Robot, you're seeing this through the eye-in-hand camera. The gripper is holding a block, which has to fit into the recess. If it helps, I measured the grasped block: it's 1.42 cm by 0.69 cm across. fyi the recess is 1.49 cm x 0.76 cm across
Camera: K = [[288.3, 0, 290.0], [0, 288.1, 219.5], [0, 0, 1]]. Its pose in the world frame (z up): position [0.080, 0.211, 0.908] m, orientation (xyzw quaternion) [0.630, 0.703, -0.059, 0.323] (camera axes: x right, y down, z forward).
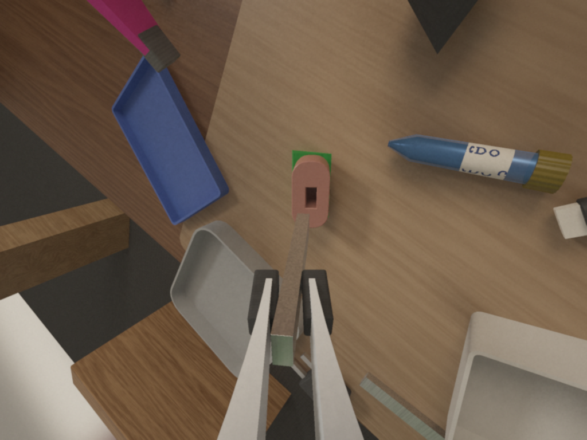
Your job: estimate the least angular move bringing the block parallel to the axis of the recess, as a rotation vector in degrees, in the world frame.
[-1, -5, 2]
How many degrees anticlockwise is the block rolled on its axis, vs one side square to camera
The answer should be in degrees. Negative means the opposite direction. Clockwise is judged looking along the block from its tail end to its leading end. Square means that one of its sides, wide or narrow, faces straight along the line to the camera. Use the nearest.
8
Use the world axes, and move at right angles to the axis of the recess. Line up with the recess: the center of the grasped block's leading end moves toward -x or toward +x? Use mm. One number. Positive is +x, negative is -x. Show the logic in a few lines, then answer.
Move to the right ≈ 2.7 mm, along [0.10, 0.89, -0.44]
Move further from the camera ≈ -4.3 mm, along [0.99, -0.09, 0.05]
x: 2.7 × 0.1 + -4.3 × 0.99 = -4.0 mm
Answer: -4.0
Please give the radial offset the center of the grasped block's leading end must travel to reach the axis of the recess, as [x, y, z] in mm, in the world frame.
[-3.9, 2.8, -1.4]
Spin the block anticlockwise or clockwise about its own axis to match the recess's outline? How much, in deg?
0°
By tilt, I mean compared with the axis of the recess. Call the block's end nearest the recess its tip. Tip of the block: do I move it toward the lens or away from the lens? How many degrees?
Away from the lens, 5°
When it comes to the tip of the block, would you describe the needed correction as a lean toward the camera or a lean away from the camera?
Away
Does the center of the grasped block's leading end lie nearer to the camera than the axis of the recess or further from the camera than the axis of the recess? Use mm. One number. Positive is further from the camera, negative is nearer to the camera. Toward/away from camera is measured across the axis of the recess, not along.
4.3
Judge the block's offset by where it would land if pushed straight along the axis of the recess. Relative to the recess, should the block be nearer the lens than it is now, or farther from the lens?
Nearer
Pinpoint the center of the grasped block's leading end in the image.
(303, 224)
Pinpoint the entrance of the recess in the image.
(311, 198)
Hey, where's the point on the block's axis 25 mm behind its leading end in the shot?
(299, 248)
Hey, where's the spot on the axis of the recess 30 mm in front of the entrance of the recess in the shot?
(309, 213)
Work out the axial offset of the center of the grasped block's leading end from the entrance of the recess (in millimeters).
37.3
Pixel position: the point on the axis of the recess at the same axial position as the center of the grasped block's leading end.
(308, 218)
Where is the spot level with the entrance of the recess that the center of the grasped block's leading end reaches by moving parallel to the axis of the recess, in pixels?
(306, 203)
